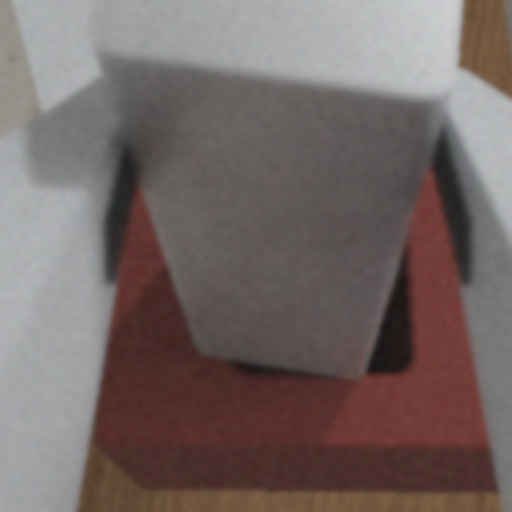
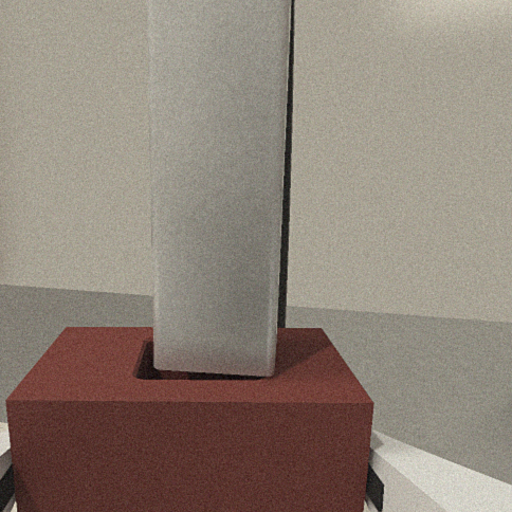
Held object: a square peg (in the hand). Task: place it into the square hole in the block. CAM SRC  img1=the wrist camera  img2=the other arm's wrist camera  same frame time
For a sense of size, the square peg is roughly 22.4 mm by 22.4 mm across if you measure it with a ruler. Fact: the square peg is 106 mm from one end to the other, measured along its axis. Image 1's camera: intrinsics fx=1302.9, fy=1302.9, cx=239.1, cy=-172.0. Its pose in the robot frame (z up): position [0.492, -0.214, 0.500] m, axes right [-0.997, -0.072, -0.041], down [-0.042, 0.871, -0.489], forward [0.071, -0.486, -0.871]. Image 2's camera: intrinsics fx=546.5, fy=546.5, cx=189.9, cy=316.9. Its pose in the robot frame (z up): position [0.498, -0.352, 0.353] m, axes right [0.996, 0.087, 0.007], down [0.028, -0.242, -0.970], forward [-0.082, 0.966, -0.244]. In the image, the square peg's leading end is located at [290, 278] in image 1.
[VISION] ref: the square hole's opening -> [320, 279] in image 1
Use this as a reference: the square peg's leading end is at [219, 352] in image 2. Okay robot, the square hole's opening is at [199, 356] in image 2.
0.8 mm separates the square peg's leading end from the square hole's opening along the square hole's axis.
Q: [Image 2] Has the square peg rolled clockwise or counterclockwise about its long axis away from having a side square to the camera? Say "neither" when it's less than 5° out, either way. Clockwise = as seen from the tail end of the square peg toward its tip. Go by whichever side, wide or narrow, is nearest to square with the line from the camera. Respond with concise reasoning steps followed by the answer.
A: Across its tip, its midline runs from [165, 349] to [275, 355]
Square to the camera, that would run from [164, 351] to [275, 353]
So it's rolled about 7° clockwise
Final answer: Clockwise
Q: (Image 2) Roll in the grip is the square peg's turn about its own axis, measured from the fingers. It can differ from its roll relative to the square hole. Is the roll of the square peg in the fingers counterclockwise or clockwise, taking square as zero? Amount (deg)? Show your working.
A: Across its tip, its midline runs from [165, 349] to [275, 355]
Square in the fingers, that would run from [164, 352] to [275, 352]
So it's rolled about 8° clockwise
Final answer: Clockwise, 8°
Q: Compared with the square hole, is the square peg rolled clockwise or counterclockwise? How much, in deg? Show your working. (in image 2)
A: Across its tip, its midline runs from [165, 349] to [275, 355]
Matched to the square hole, that would run from [164, 352] to [275, 352]
So it's rolled about 8° clockwise
Final answer: Clockwise, 8°
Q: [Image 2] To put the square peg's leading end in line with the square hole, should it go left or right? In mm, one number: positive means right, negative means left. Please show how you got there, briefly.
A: Tip at [219, 352], square hole at [199, 356]
Gap along the axis ≈ 0.8 mm
Pushed straight in, it lands at [219, 356]
Its miss has a component of 20.1 px right
Scale that way ≈ 4.94 px/mm
Offset = 20.1 / 4.94 = 4.1 mm
Final answer: -4.1
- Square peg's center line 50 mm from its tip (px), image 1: [290, 167]
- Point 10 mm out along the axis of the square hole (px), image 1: [322, 261]
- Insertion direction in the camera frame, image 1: [0.03, 0.52, 0.85]
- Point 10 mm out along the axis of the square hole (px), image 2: [199, 308]
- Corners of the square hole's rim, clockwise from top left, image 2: [147, 337], [252, 338], [263, 379], [134, 378]
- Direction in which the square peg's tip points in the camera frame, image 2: [0.00, 0.96, 0.28]
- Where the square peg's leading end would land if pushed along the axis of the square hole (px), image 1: [290, 279]
